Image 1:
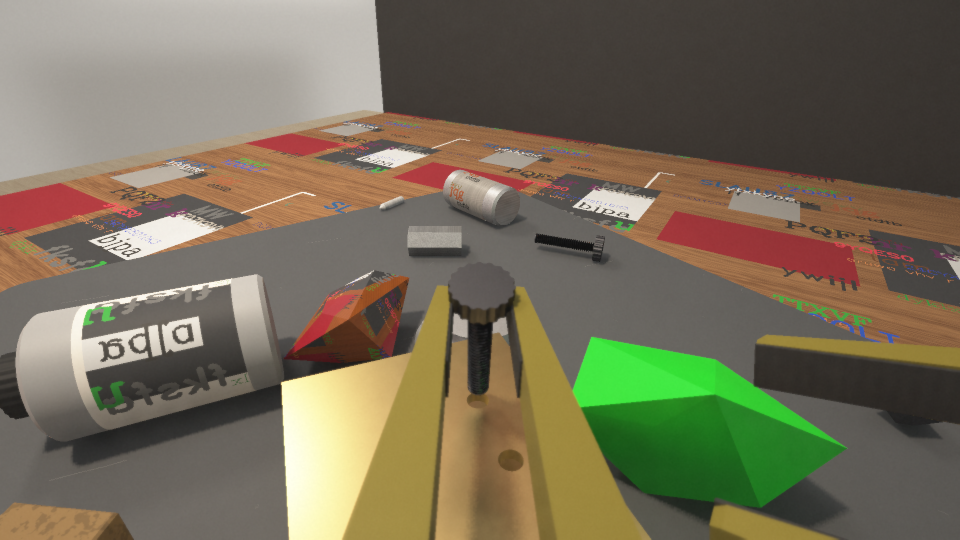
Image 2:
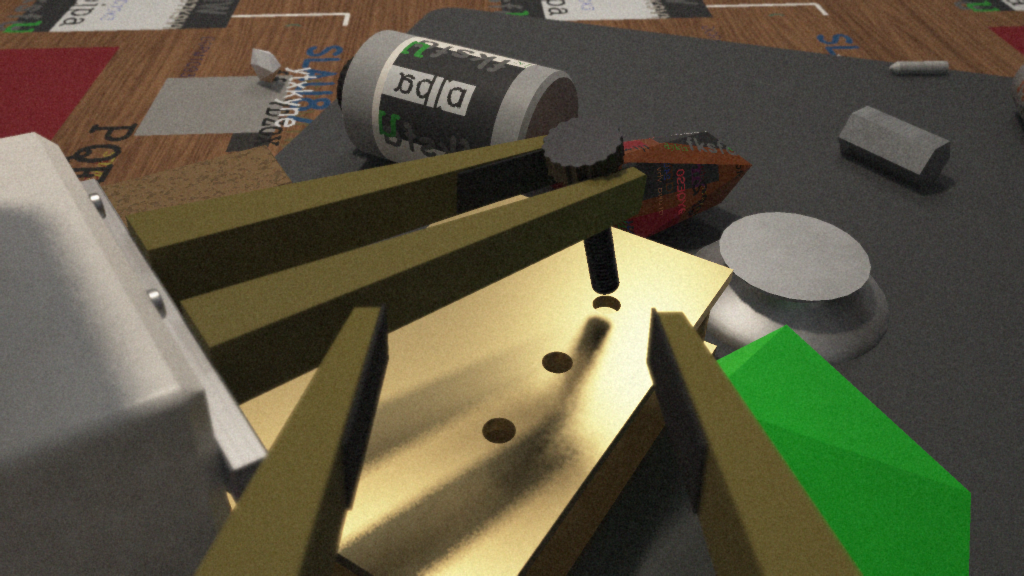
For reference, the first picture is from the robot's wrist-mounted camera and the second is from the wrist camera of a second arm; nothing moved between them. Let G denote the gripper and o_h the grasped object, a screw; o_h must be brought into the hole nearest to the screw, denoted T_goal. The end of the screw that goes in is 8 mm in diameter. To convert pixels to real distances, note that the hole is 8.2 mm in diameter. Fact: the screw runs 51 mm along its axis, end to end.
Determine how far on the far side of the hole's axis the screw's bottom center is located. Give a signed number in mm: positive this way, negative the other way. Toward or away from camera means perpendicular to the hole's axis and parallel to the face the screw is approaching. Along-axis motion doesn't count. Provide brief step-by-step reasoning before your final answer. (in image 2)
Image 2: bottom at (605, 285), hole at (606, 304)
Image 1: bottom at (478, 386), hole at (477, 400)
Let g be the gap along the axis, d the offset away from image 2's camera, and s the offset to the right in image 2
s ≈ -0.8 mm
In image 2 it looks 5.4 mm out along the axis: 0.76 g + 0.65 d = 5.4
In image 1 it looks 0.0 mm across the axis (right is positive): -0.74 d + 0.67 s = 0.0
Solving: g = 7.7 mm, d = -0.7 mm
Final answer: -0.7
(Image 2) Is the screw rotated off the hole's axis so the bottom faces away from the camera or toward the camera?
away
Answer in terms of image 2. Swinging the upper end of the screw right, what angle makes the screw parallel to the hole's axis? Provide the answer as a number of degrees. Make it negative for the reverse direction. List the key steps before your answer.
Bottom at (605, 285)
50 mm back along its center line: (582, 144)
If it were straight, that would be at (620, 125)
The difference has a component of 36.1 px left
At about 4.19 px/mm, that's 36.1 / 4.19 = 8.6 mm
Its upper end leans asin(8.6 / 50) = 10° that way, so its bottom points right
Final answer: 10
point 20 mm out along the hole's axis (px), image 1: (479, 357)
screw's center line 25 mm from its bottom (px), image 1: (479, 342)
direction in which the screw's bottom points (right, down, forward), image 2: [0.19, 0.66, 0.72]
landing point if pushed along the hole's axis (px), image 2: (603, 305)
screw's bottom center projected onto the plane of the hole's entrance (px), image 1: (477, 402)
